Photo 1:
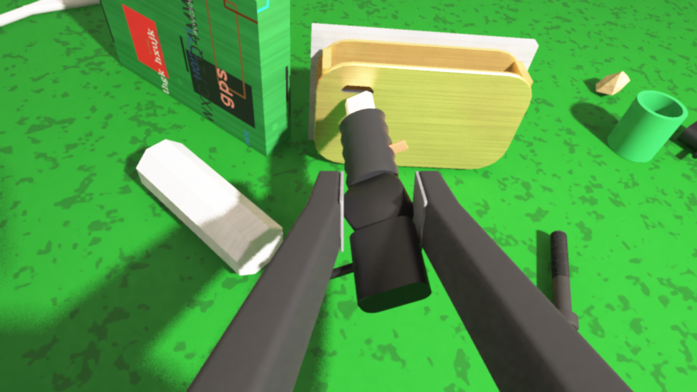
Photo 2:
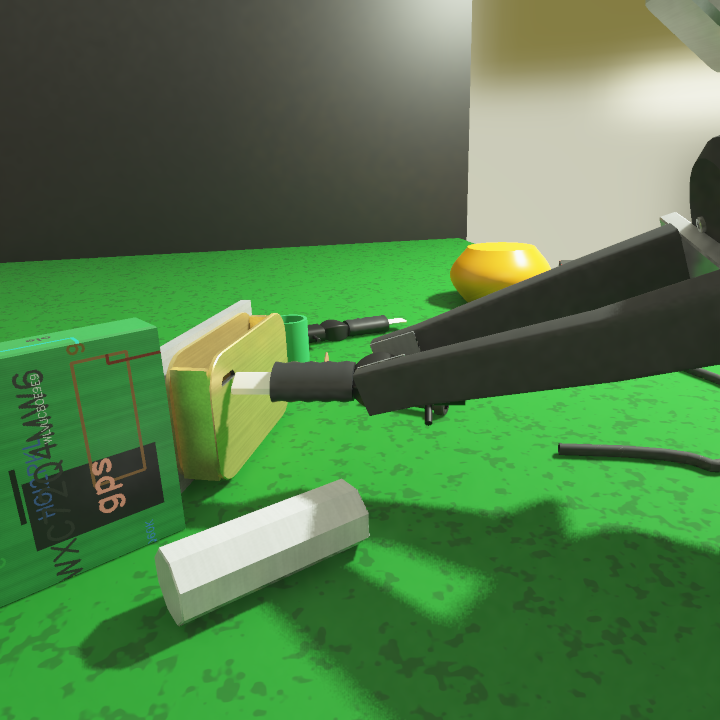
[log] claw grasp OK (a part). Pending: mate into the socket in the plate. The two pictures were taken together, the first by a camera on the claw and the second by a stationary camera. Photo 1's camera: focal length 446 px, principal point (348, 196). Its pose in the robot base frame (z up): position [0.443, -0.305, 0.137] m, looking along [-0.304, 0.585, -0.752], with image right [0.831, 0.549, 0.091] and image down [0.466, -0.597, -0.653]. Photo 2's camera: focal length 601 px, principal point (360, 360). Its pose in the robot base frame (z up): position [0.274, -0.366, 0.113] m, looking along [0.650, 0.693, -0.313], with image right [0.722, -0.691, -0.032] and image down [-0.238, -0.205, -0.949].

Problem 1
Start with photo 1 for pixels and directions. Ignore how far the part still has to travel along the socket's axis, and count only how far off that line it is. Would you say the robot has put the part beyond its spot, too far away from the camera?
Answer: Yes

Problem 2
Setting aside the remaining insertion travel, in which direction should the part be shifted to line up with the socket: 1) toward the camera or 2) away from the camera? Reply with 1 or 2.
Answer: 1

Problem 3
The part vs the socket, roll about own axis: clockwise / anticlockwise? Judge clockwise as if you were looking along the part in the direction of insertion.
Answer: anticlockwise

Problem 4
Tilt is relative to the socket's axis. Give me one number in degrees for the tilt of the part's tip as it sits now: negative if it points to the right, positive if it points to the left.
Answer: +4°

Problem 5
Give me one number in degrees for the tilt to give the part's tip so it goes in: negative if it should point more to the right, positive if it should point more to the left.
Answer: -4°

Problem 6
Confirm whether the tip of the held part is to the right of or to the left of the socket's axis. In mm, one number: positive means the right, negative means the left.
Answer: -0.3

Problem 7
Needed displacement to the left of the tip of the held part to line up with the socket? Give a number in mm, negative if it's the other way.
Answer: -0.3

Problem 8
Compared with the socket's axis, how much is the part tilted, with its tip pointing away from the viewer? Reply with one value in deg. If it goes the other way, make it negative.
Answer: +1
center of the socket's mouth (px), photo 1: (357, 89)
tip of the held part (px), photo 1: (357, 96)
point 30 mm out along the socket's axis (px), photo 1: (361, 145)
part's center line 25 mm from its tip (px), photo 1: (365, 142)
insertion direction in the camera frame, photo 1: [-0.03, -0.76, 0.65]
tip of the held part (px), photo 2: (234, 381)
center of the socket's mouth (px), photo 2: (228, 377)
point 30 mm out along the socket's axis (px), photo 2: (308, 380)
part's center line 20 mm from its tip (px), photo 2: (288, 381)
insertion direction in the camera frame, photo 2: [-0.98, -0.03, 0.20]
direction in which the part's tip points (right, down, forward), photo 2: [-0.99, 0.01, 0.14]
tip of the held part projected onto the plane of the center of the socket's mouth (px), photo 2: (228, 381)
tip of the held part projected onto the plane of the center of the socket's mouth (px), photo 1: (357, 93)

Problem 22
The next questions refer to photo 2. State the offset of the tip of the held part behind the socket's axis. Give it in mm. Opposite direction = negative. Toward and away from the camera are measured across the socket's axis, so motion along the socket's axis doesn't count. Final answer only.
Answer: +0.6

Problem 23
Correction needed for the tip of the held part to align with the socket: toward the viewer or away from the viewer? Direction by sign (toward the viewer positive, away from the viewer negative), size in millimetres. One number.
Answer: +0.6
